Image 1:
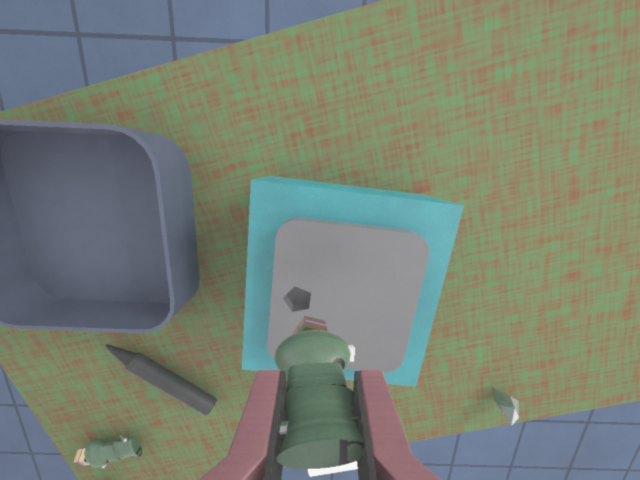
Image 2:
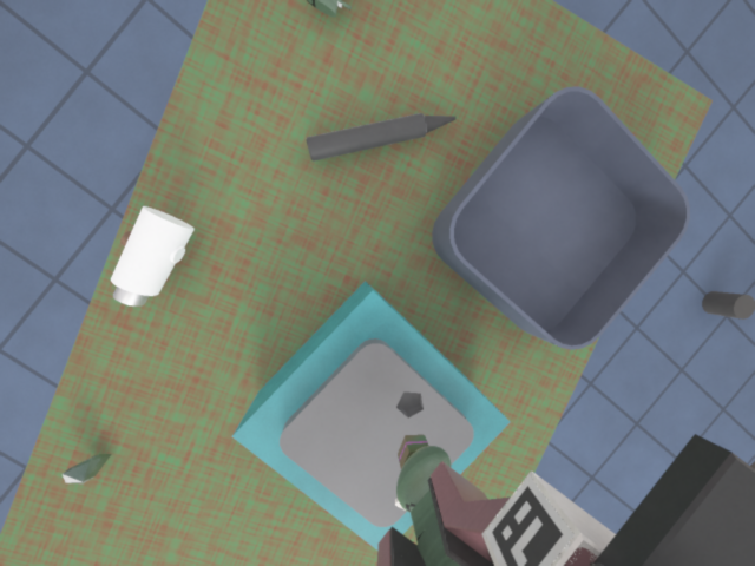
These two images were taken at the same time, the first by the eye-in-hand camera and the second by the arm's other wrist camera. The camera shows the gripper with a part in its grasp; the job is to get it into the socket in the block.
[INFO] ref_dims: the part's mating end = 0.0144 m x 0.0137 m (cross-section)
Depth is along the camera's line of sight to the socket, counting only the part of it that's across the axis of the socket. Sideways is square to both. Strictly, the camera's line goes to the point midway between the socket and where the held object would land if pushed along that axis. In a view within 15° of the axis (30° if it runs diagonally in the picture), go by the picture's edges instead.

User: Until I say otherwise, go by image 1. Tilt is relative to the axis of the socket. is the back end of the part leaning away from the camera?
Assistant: no

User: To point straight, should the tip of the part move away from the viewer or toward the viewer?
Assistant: toward

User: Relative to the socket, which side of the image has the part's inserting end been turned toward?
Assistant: Left

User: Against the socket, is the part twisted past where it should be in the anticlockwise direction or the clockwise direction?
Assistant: anticlockwise

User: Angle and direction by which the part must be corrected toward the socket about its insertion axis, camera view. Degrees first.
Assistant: 6.8° clockwise
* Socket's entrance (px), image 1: (297, 299)
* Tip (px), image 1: (310, 329)
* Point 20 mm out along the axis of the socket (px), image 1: (294, 321)
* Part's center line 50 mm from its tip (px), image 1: (322, 440)
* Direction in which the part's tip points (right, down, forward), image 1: [-0.09, -0.19, 0.98]
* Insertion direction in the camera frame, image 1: [0.00, -0.27, 0.96]
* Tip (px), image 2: (413, 445)
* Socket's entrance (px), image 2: (410, 404)
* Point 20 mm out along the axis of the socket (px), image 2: (420, 425)
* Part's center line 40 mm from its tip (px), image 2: (442, 538)
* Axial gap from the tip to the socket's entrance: 25.8 mm
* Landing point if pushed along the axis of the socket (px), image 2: (402, 415)
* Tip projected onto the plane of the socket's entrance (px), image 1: (312, 299)

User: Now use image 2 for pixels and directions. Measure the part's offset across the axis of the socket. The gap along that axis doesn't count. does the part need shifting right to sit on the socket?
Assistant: yes

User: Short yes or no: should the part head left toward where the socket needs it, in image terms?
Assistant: No

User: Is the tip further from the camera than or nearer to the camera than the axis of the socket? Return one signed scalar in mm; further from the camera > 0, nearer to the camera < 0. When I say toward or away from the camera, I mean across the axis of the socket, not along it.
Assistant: 3.7

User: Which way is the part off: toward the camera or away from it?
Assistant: Away from the camera, 3.7 mm.
